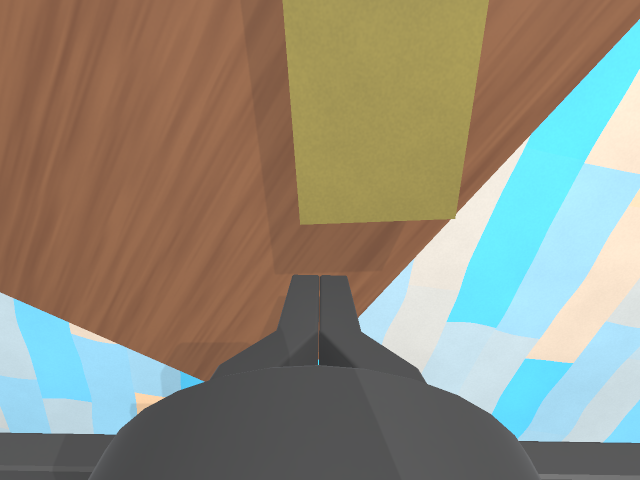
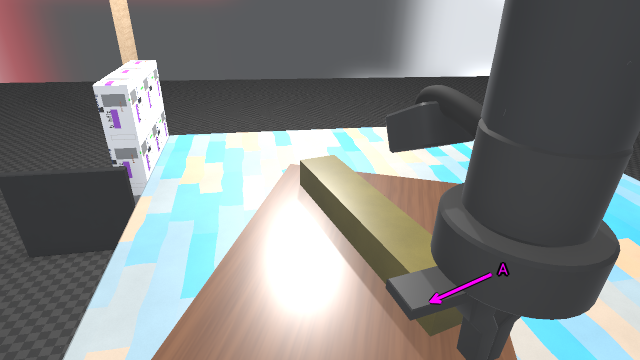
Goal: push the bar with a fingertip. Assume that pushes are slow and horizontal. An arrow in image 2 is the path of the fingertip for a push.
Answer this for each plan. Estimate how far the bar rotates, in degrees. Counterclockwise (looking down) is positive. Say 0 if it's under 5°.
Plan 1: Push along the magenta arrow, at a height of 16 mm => -18
